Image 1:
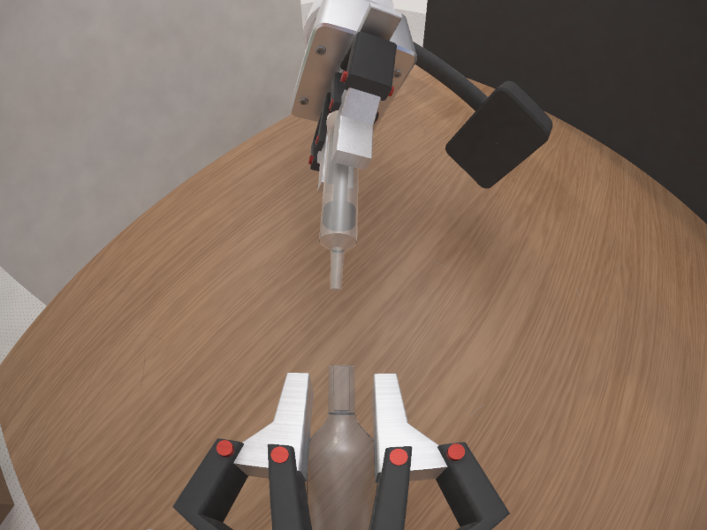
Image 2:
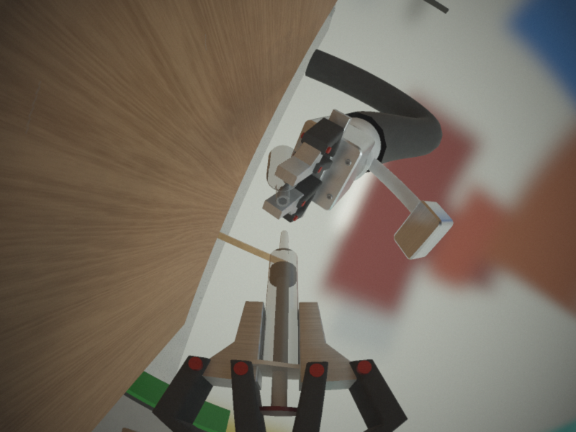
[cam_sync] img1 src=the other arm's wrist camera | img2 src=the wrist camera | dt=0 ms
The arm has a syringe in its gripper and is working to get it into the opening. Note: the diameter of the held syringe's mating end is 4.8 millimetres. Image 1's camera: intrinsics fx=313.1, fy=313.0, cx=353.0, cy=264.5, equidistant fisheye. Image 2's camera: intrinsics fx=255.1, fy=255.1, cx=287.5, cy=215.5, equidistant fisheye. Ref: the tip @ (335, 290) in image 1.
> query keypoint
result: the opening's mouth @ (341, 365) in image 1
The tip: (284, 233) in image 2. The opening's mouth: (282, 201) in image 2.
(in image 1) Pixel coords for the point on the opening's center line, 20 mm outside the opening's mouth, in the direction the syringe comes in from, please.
(342, 304)
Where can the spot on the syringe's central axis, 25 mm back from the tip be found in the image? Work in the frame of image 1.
(339, 223)
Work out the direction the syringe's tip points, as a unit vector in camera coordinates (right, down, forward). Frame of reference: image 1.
[-0.02, 0.92, -0.38]
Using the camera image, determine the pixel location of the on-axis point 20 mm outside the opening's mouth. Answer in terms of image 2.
(282, 224)
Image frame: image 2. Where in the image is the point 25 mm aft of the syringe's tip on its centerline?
(283, 270)
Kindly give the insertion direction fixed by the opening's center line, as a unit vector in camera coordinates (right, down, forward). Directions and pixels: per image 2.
[-0.01, -0.64, 0.76]
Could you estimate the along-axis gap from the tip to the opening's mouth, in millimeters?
24.3
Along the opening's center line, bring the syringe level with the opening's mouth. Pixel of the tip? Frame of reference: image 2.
(284, 204)
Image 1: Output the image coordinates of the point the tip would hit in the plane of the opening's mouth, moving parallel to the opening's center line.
(334, 365)
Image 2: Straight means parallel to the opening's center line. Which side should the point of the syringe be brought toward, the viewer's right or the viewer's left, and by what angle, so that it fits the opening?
The viewer's left, 2°
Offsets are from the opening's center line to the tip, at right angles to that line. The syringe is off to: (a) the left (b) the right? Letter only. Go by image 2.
b
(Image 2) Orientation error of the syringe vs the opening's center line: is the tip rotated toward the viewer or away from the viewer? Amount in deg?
2° away
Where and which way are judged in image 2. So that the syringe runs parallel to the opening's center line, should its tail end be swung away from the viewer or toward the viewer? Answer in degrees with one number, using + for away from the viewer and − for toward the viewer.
2
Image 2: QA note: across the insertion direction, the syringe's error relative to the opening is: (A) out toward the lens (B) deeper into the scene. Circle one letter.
B
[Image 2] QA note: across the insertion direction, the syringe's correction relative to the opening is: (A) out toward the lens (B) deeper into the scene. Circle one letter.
A
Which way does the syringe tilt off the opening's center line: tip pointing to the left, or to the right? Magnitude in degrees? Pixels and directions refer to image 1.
1° left
